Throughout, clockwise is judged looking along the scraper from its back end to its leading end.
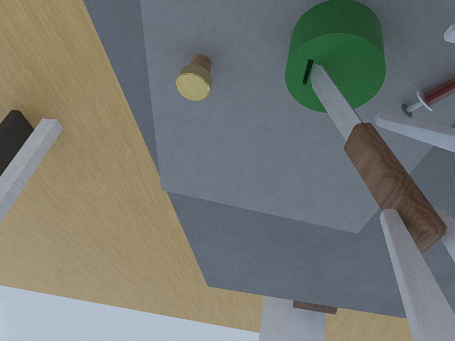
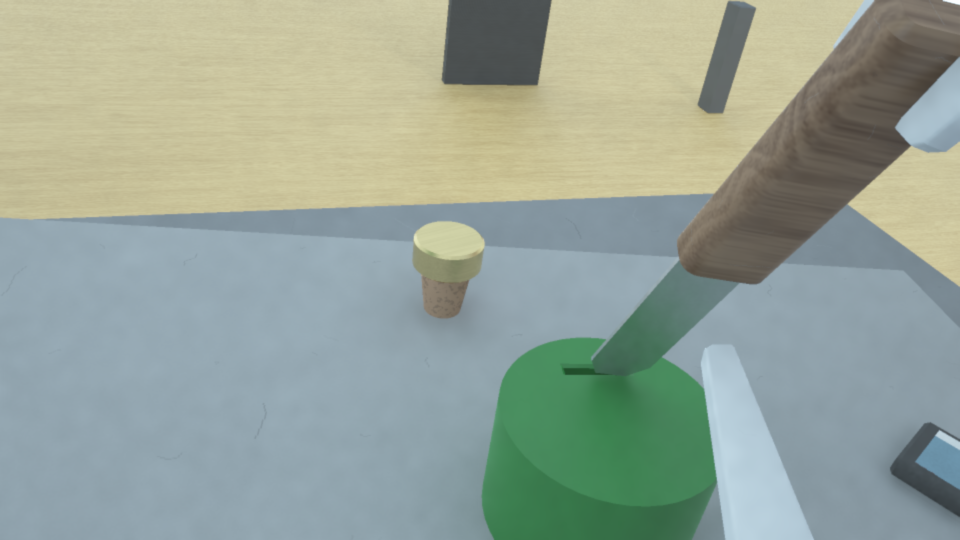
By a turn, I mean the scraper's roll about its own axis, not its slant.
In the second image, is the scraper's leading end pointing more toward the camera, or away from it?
away
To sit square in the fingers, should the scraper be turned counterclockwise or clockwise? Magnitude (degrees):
7° counterclockwise
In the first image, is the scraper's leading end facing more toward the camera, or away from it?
away
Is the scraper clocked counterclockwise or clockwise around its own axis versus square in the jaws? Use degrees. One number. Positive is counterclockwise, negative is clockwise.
-7
